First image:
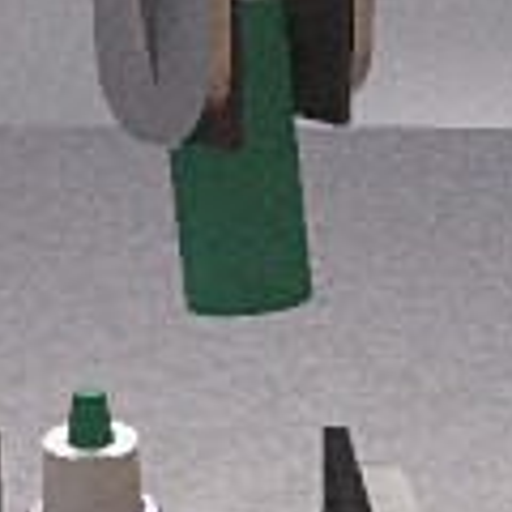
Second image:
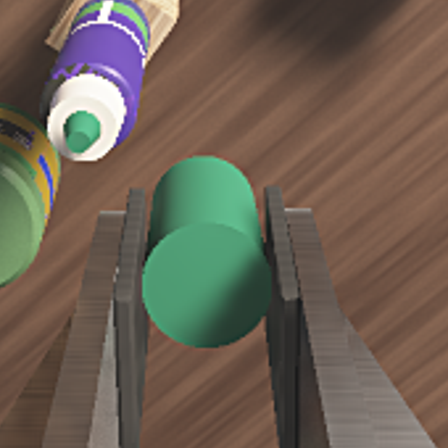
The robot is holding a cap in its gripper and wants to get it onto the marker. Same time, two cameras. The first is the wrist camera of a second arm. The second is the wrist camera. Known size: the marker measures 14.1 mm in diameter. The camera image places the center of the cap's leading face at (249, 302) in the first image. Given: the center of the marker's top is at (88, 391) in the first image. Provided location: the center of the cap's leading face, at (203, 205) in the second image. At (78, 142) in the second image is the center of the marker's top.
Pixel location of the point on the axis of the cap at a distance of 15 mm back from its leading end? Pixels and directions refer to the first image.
(237, 194)
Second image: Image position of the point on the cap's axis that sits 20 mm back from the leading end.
(204, 240)
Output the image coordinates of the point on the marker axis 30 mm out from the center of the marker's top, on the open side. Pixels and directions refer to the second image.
(57, 213)
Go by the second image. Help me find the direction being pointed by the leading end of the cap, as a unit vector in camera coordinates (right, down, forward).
[0.00, -0.15, 0.99]
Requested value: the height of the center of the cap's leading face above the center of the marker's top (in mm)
9.3 mm
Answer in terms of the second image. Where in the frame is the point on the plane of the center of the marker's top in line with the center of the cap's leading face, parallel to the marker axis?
(202, 184)
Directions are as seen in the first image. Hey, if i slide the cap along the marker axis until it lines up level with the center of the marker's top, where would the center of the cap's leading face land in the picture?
(250, 367)
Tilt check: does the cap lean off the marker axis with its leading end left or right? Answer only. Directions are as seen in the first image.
Right
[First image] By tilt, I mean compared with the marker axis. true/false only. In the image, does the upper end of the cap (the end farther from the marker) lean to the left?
true
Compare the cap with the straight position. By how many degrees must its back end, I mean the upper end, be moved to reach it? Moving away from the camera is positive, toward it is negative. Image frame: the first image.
-7°
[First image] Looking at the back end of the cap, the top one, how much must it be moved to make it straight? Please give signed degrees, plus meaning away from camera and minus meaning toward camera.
-7°
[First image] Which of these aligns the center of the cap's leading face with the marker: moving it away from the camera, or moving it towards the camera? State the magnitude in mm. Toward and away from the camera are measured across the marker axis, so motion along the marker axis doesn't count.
Towards, 7.6 mm
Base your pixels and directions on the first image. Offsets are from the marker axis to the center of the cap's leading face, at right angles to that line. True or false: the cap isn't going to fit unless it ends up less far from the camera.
True
